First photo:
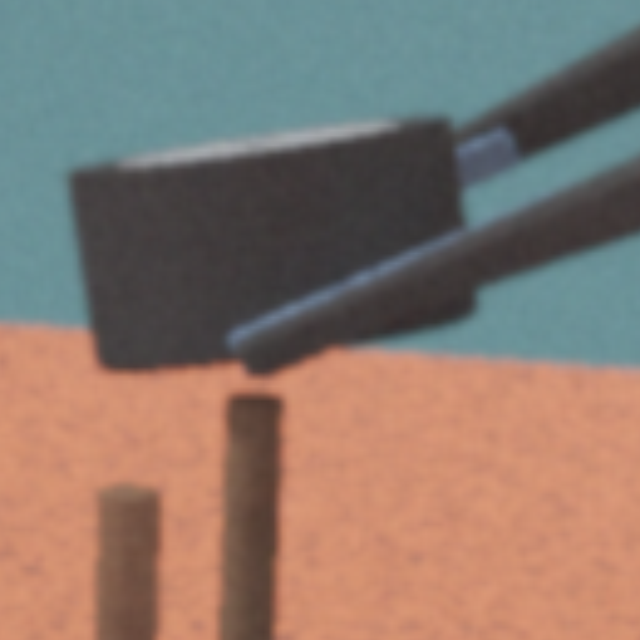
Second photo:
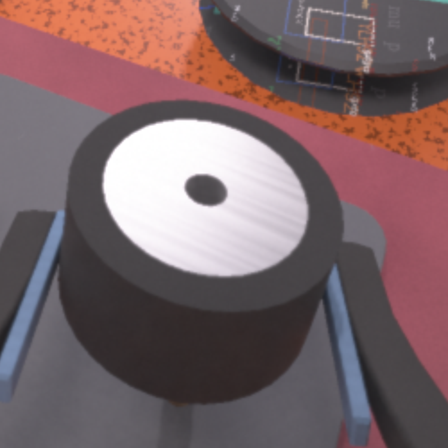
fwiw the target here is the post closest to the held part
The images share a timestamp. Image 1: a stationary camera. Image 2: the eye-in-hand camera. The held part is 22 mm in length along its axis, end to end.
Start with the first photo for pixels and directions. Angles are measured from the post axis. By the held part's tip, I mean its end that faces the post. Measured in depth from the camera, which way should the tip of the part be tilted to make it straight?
Away from the camera

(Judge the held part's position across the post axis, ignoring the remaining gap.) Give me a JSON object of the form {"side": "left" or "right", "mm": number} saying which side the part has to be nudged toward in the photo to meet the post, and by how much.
{"side": "left", "mm": 3}

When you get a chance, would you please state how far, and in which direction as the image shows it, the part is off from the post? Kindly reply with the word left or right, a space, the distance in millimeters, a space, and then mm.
right 3 mm

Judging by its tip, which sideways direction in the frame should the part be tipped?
Left

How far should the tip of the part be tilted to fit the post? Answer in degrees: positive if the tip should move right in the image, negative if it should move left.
-11°
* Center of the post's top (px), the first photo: [254, 395]
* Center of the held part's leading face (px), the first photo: [288, 342]
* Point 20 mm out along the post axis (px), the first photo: [261, 212]
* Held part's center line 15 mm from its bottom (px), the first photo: [267, 204]
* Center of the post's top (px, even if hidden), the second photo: [187, 282]
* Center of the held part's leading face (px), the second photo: [184, 282]
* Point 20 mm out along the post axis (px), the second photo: [192, 217]
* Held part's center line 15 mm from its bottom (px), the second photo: [198, 220]
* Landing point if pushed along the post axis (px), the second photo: [182, 300]
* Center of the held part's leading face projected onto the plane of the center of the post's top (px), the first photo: [286, 397]

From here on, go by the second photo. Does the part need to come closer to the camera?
No.

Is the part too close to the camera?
Yes.

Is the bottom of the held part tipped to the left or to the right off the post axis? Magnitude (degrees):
6° left

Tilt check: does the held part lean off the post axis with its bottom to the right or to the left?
Left
